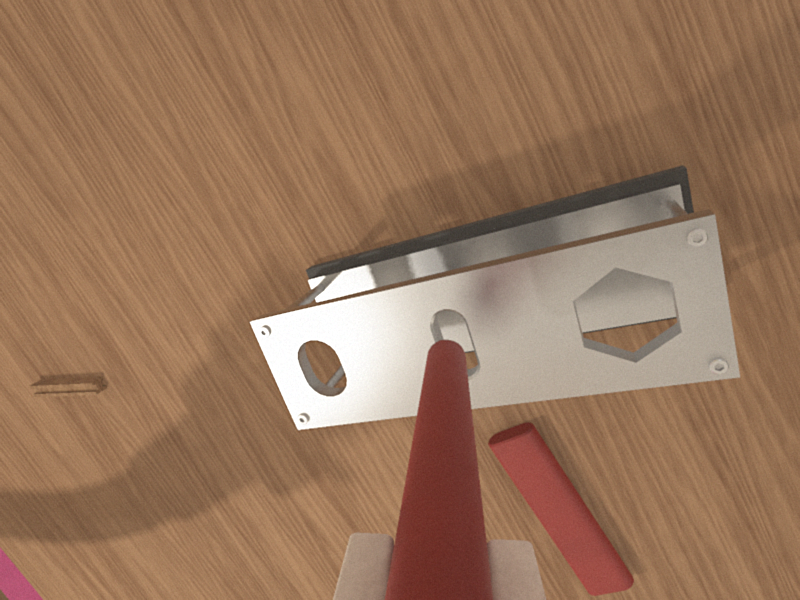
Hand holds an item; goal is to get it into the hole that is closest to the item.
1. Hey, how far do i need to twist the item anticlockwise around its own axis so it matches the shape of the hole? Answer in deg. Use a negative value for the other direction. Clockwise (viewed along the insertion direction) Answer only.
16
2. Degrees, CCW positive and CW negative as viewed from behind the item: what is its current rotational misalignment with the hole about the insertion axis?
-16°
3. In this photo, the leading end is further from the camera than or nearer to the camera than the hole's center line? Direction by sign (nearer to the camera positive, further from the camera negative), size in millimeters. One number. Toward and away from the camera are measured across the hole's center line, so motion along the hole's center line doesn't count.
5
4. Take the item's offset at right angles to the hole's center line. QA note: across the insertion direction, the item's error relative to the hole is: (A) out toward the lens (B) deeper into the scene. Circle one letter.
A
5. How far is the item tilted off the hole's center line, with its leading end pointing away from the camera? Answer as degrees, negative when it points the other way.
17
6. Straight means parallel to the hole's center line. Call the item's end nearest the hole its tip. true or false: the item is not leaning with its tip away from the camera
false
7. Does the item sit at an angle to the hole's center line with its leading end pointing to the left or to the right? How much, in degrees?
6° left
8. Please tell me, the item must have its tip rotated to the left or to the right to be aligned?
To the right.
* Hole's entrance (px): [455, 345]
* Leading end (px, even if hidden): [446, 382]
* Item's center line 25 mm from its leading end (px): [445, 412]
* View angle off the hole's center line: 29°
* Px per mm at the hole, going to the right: 2.7
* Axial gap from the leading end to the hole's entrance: 33 mm
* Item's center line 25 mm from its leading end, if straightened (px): [425, 430]
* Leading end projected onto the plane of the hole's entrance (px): [465, 336]
